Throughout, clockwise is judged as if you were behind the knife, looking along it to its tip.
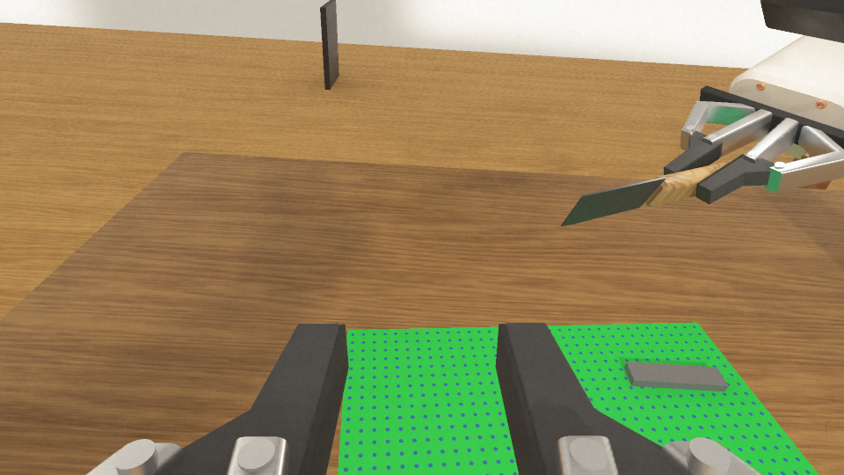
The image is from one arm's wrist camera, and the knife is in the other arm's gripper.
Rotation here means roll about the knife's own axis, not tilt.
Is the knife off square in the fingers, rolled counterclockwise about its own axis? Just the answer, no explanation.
yes

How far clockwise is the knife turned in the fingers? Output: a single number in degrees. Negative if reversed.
-21
